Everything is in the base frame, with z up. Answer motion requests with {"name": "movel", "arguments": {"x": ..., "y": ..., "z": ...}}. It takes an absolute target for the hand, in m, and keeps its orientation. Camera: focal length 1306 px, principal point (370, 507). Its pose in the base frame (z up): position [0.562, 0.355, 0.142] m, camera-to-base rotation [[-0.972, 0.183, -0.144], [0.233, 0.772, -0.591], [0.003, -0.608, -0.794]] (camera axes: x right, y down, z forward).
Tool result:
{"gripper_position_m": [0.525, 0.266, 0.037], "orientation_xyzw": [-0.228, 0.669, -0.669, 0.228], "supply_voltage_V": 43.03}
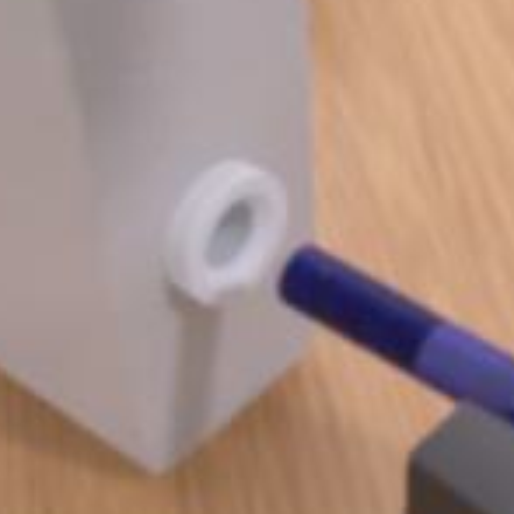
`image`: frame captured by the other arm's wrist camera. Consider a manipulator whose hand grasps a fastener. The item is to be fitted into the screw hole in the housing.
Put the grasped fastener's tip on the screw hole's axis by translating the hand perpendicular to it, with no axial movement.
{"name": "movel", "arguments": {"x": 0.524, "y": 0.266, "z": 0.036}}
